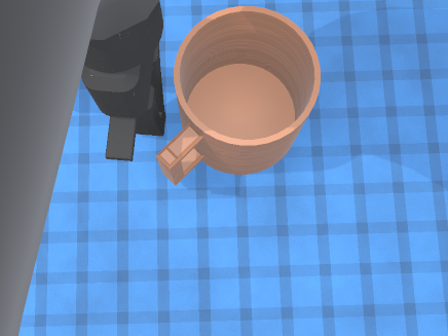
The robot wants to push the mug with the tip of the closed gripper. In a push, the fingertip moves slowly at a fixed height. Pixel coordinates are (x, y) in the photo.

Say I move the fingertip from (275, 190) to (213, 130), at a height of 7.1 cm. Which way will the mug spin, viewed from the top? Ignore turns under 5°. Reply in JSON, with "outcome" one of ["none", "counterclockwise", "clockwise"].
{"outcome": "clockwise"}
